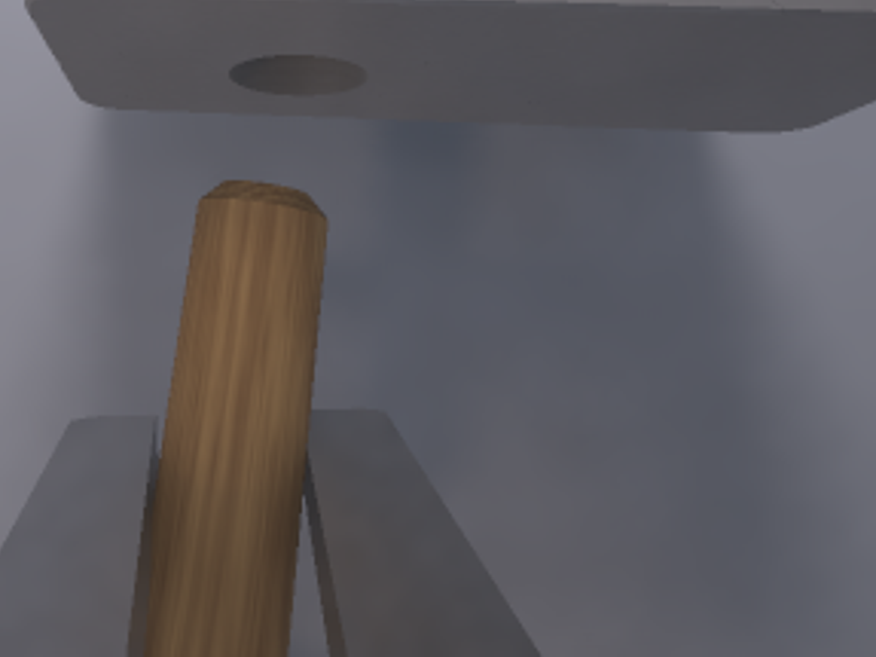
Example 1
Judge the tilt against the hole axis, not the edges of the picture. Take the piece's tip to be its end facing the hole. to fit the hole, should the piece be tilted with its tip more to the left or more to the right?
left
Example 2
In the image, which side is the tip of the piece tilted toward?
Right
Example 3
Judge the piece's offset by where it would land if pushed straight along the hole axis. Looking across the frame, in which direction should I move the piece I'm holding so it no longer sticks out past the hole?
To the right.
